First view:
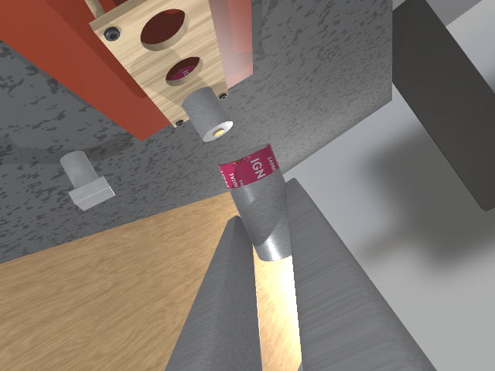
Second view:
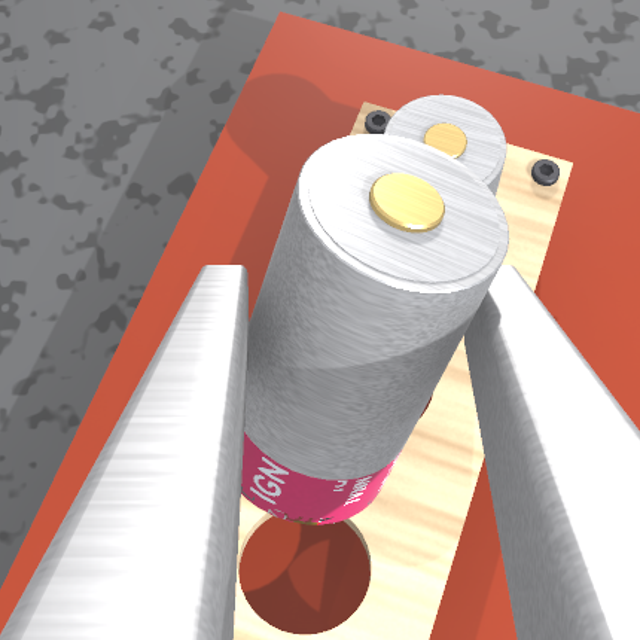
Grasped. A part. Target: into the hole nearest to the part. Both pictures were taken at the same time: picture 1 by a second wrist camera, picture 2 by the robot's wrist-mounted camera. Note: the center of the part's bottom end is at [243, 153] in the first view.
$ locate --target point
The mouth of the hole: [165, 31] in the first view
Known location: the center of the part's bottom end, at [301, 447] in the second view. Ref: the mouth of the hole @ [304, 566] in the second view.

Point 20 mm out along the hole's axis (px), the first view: [186, 64]
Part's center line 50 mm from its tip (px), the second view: [405, 206]
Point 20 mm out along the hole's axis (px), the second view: [305, 537]
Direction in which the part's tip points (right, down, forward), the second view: [-0.24, 0.68, 0.69]
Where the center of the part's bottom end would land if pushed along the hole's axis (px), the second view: [300, 577]
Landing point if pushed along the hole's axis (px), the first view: [164, 28]
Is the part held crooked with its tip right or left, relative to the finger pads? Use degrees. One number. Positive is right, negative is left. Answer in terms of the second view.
-14.0
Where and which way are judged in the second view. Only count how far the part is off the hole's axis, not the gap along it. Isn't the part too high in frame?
No
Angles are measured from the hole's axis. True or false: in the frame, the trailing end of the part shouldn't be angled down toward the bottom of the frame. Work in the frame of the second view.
False
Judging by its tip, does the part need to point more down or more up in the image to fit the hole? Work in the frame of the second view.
up
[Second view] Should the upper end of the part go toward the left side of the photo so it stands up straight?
Yes
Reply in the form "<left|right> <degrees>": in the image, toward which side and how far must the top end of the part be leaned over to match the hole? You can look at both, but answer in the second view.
left 14.0
